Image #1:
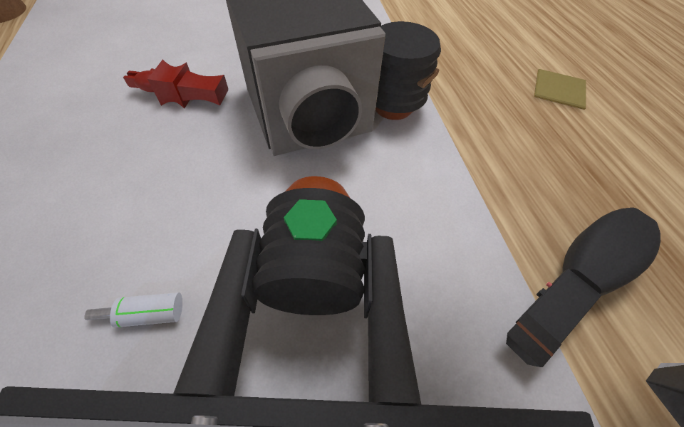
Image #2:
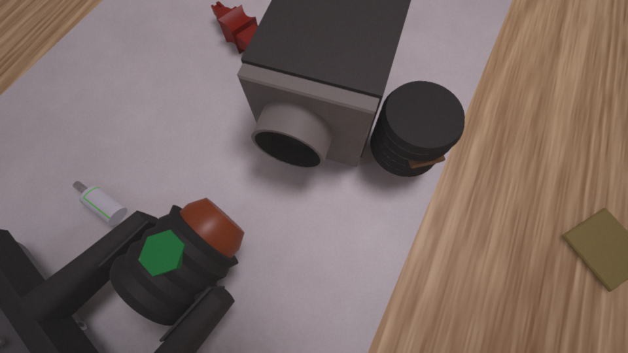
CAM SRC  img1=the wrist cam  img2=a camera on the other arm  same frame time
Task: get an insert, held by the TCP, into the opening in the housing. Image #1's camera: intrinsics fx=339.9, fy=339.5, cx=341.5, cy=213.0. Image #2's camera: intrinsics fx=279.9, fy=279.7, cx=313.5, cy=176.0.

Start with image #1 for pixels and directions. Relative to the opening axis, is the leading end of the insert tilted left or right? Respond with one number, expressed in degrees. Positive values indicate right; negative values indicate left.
22
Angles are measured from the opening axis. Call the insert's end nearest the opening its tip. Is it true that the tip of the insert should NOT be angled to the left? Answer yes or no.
no
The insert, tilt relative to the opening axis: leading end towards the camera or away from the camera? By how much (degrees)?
7° away
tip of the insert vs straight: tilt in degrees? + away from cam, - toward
+7°
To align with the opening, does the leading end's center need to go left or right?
right
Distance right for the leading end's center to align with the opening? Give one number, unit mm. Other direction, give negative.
15
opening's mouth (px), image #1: (325, 119)
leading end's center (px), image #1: (317, 194)
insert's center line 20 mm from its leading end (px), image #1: (313, 245)
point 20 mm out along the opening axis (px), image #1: (343, 154)
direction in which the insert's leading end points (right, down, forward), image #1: [0.04, -0.83, 0.56]
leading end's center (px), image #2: (225, 215)
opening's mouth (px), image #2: (287, 151)
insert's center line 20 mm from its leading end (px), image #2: (185, 255)
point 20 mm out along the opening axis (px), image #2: (269, 195)
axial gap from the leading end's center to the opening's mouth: 32 mm
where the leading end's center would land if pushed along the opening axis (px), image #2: (256, 144)
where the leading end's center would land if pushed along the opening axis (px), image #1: (292, 134)
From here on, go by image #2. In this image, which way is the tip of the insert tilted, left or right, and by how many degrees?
Right, 22 degrees
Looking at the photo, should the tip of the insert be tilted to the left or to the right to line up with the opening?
To the left.
